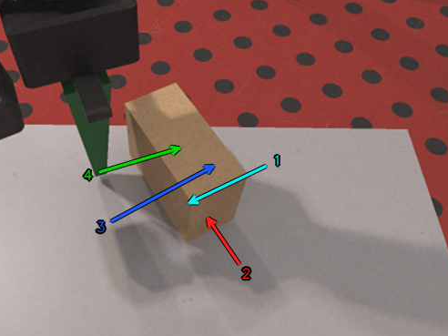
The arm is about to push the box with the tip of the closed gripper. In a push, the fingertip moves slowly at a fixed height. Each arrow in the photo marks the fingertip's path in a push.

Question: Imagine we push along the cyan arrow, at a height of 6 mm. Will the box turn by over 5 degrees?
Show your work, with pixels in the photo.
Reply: The push goes from (265, 166) to (189, 202).
In the photo, it goes mostly left.
The center of mass is at (181, 163). Projected to the push's height, it's at (179, 181).
The push's line passes below the center of mass.
Pushing left, below the center of mass, turns it clockwise.
Answer: Yes.
